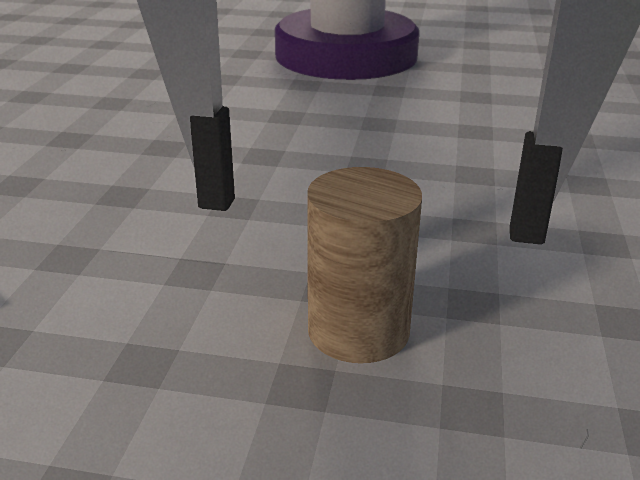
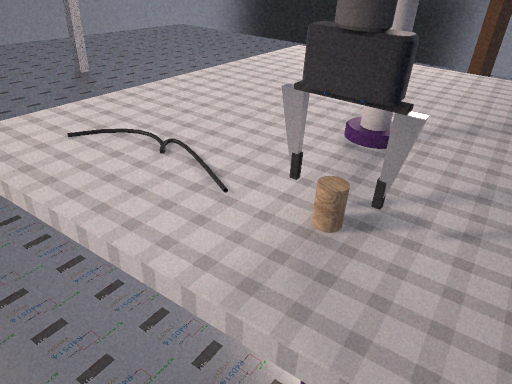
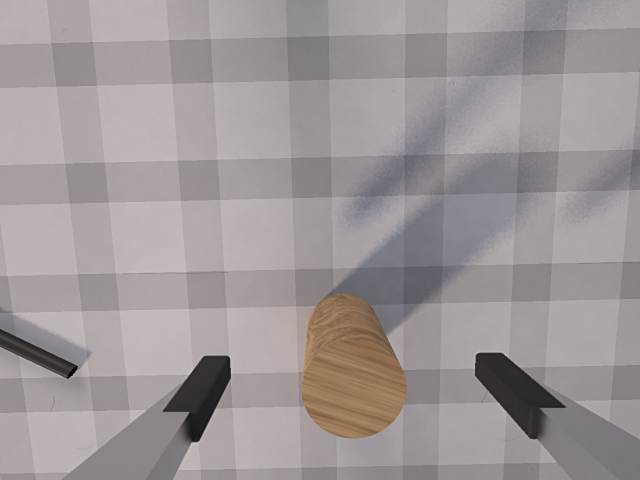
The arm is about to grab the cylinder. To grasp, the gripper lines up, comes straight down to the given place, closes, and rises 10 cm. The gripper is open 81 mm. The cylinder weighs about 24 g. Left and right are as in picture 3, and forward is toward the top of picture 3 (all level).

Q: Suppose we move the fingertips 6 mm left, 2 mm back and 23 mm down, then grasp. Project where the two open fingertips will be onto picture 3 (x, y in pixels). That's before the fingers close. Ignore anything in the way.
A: (230, 343) and (432, 340)

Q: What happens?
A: It's held firmly, and lifts cleanly.
